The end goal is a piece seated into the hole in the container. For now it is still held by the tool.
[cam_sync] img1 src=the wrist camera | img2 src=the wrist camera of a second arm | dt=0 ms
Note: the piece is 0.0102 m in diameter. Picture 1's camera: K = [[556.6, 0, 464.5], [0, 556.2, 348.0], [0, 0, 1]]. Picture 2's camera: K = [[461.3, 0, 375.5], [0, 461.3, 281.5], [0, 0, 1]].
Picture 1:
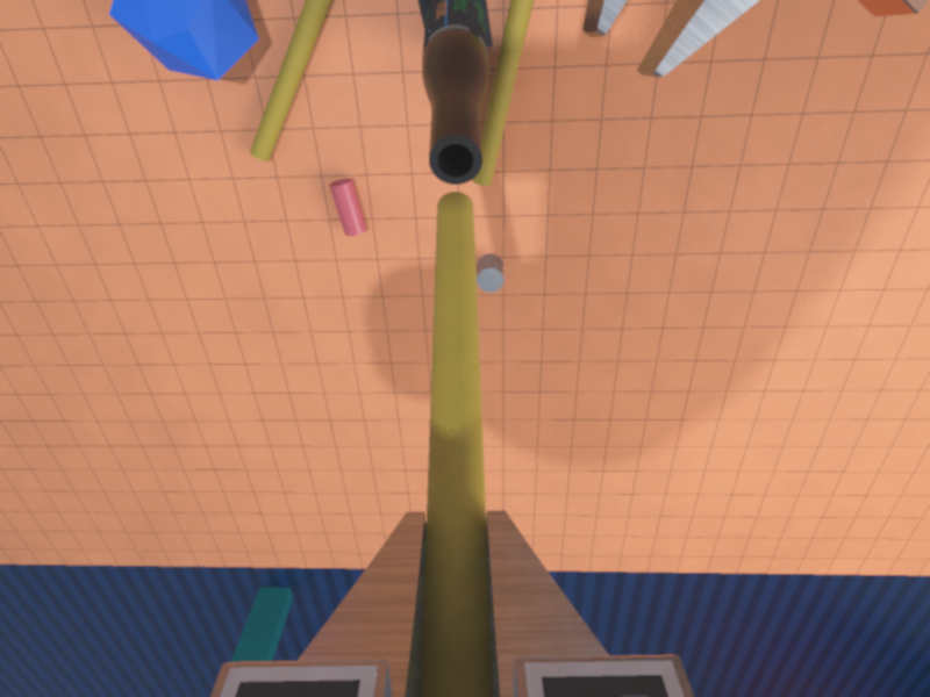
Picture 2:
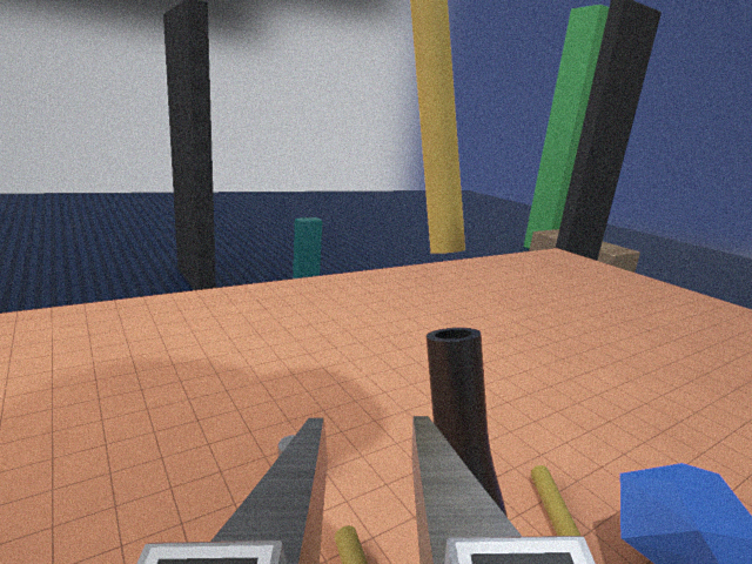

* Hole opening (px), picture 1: [455, 161]
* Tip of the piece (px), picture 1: [455, 207]
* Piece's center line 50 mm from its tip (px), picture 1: [455, 338]
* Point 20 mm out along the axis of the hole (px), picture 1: [455, 197]
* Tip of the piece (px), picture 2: [448, 251]
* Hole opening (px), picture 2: [453, 334]
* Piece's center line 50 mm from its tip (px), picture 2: [434, 76]
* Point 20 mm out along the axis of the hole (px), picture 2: [448, 269]
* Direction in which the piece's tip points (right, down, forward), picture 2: [0.10, 0.99, 0.13]
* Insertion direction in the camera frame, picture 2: [0.10, 0.99, 0.13]
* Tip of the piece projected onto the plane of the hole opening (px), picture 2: [454, 334]
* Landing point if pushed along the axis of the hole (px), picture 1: [455, 159]
